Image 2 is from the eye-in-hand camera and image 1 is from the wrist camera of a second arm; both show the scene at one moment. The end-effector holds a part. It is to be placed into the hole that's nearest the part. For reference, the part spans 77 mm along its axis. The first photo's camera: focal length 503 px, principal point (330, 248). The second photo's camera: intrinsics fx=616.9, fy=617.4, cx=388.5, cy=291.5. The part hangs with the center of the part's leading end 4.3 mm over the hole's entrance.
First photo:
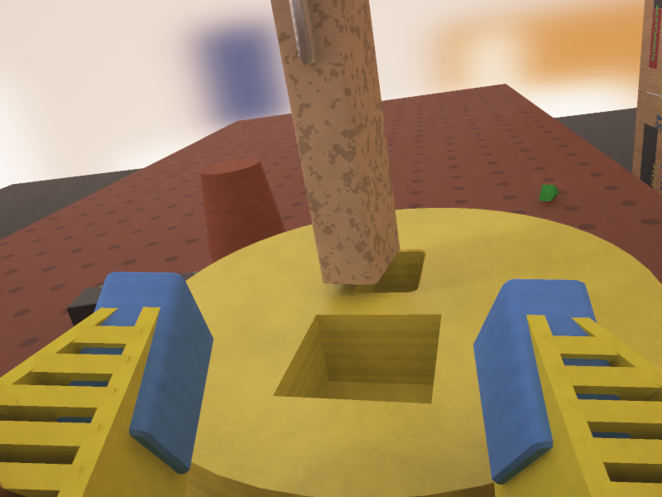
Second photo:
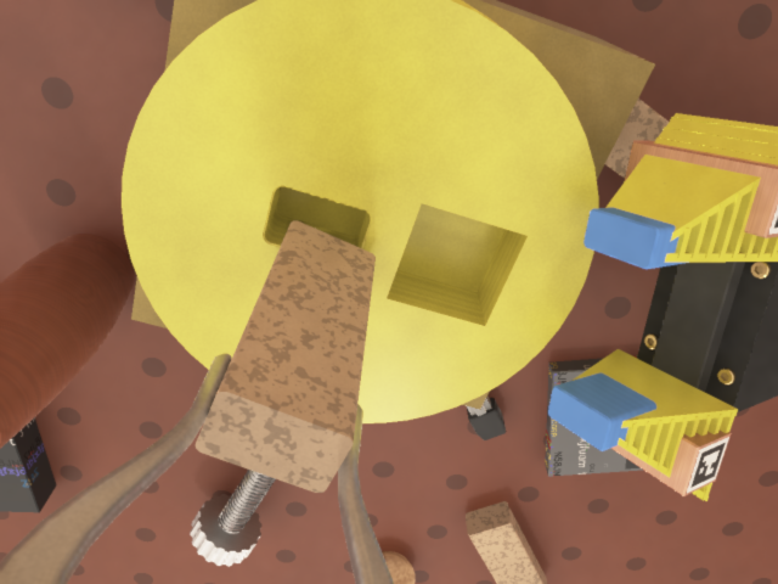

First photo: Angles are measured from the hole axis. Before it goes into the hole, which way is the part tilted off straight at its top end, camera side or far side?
Far side

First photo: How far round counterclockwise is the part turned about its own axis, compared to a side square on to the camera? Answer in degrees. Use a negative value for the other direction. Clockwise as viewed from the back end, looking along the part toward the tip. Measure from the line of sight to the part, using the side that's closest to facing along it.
-22

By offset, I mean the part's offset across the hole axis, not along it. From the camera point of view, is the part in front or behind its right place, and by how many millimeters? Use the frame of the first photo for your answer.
In front, 3.0 mm

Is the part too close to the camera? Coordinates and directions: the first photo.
Yes.

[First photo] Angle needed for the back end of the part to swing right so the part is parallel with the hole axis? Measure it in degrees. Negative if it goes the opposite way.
1

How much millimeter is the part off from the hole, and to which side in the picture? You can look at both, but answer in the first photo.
8.4 mm to the left

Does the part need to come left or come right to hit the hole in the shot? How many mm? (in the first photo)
Right, 8.4 mm

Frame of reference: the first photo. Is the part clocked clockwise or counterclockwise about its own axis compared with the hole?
Clockwise

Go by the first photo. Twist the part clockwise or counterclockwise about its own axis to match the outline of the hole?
Counterclockwise
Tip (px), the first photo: (363, 264)
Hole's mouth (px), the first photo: (391, 269)
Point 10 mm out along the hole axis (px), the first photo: (388, 239)
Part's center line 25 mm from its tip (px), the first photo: (350, 184)
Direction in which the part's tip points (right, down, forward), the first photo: [0.16, 0.92, 0.35]
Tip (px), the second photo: (324, 260)
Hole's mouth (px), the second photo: (316, 227)
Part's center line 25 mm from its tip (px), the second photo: (312, 303)
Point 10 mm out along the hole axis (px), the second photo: (313, 241)
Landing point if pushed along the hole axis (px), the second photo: (326, 253)
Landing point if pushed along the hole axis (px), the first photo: (365, 277)

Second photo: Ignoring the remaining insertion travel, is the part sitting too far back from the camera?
Yes.
